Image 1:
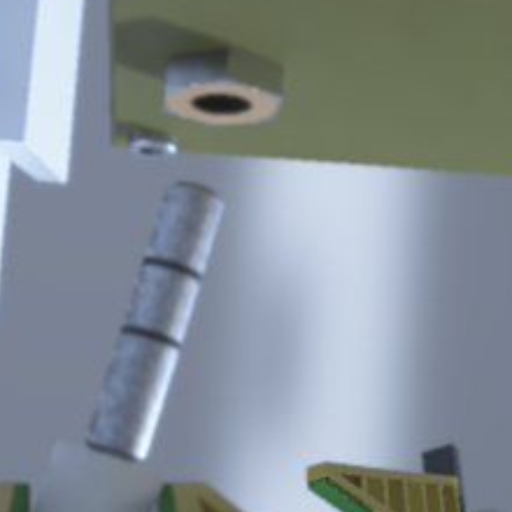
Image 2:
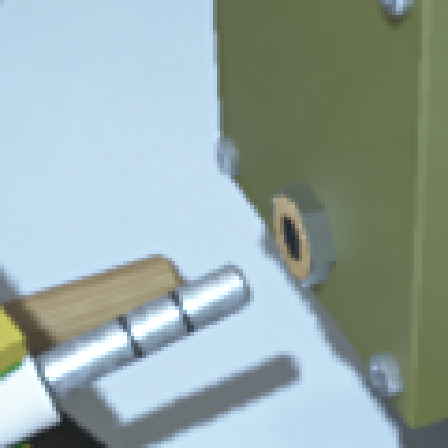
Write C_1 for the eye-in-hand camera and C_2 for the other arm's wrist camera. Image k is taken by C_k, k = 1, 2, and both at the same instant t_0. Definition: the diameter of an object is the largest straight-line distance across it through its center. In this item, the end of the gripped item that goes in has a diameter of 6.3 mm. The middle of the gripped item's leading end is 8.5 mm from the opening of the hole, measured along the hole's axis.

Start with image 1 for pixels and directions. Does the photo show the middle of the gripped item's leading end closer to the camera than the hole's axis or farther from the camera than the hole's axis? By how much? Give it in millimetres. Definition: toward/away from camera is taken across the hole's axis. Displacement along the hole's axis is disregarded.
Farther, 3.8 mm
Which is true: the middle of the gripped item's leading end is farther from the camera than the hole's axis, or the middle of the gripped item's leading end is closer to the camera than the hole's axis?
Farther
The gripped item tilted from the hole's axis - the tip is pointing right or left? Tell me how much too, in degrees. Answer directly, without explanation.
Right, 13°
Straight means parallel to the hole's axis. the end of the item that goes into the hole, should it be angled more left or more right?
left
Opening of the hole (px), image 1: [221, 104]
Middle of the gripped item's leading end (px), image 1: [197, 189]
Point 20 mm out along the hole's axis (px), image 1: [209, 288]
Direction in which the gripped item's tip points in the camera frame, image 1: [0.31, -0.88, 0.36]
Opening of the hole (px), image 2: [291, 237]
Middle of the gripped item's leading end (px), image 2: [245, 281]
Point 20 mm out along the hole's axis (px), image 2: [152, 278]
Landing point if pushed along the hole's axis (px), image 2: [303, 264]
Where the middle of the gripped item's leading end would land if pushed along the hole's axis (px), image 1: [201, 115]
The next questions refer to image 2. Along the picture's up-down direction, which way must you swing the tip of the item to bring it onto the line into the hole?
Downward
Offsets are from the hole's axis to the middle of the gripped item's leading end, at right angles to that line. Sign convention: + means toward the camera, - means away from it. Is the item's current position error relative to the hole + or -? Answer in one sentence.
The error is +.
